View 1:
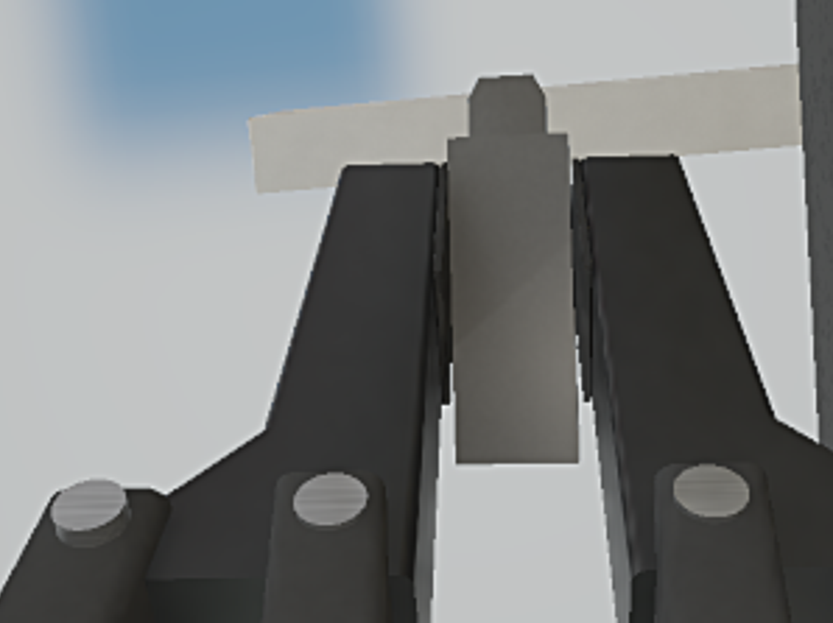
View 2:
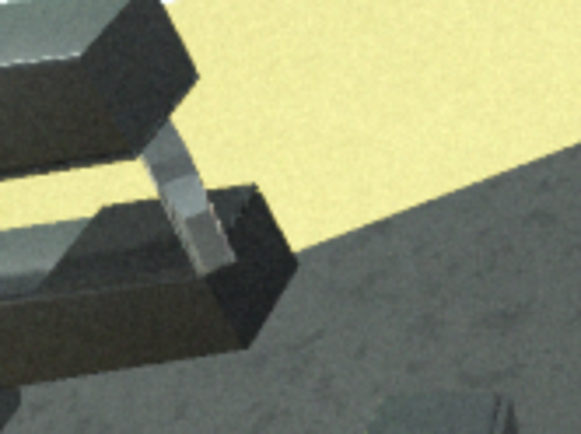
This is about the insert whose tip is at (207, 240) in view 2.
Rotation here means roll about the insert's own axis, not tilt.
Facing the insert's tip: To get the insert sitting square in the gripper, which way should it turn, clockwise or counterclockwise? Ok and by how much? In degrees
5° counterclockwise
